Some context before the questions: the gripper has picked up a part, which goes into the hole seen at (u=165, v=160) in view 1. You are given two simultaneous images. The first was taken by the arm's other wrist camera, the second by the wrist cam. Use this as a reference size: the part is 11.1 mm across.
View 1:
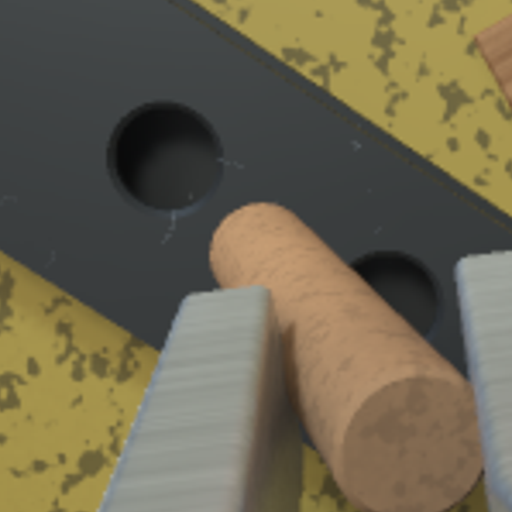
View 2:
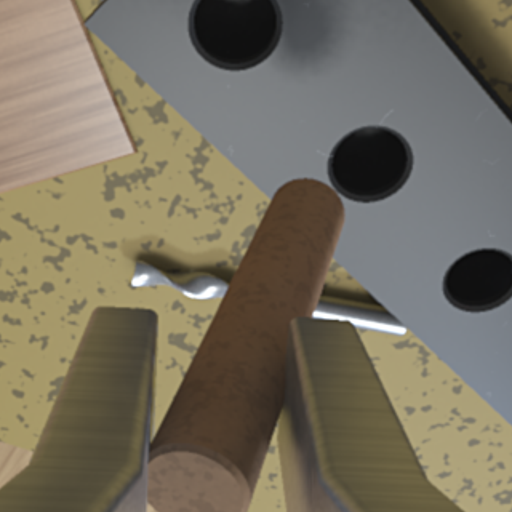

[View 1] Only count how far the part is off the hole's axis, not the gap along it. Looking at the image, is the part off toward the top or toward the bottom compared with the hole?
It's off toward the bottom of the image.

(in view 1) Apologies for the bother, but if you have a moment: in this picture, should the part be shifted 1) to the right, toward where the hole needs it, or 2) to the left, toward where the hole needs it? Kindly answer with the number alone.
2

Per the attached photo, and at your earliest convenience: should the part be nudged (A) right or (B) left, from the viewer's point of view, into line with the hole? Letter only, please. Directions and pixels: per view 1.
B

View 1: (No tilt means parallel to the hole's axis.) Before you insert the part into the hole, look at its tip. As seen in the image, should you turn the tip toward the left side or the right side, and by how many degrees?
The right side, 15 degrees

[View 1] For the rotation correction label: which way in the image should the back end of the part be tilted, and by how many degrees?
Left, 15°

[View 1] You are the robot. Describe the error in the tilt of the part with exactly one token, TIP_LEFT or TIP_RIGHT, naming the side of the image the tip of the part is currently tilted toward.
TIP_LEFT
